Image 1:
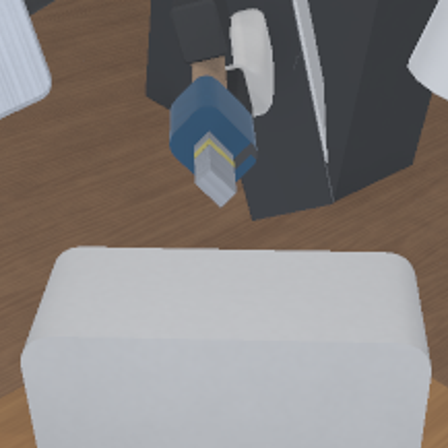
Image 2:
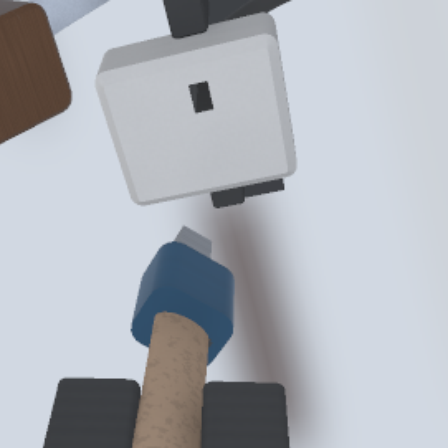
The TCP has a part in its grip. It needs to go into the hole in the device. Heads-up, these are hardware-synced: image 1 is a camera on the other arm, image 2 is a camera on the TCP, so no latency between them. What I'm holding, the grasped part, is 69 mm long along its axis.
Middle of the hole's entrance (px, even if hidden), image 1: (170, 429)
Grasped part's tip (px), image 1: (215, 189)
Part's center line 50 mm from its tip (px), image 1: (208, 66)
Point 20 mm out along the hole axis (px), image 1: (187, 322)
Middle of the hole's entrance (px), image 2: (201, 97)
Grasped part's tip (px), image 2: (192, 240)
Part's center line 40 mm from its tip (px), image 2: (174, 391)
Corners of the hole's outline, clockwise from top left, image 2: (188, 85), (207, 81), (213, 109), (195, 113)
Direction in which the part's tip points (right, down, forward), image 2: [0.05, -0.61, 0.79]
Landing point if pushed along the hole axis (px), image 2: (202, 102)
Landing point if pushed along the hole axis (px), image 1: (182, 429)

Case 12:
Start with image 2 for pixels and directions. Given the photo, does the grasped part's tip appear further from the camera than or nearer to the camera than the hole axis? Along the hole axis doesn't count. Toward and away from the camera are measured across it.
Further

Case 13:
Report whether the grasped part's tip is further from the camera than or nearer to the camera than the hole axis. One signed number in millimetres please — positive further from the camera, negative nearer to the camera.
1

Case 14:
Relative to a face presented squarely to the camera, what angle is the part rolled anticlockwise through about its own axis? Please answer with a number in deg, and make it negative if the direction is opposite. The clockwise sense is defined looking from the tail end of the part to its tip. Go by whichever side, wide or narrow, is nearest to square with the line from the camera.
-24

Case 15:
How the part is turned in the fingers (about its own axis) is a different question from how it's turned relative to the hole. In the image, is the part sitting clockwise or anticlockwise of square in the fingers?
clockwise

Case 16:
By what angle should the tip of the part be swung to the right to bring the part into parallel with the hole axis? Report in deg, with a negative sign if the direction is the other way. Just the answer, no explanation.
-1

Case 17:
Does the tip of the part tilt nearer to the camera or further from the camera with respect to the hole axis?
Further

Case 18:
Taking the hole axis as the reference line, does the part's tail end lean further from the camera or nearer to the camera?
Nearer

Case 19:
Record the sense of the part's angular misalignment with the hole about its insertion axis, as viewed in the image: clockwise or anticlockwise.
anticlockwise

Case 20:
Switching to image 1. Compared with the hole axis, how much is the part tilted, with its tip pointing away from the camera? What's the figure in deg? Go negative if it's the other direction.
-1

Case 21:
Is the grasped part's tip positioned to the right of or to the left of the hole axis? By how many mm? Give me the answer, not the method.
Right, 1 mm
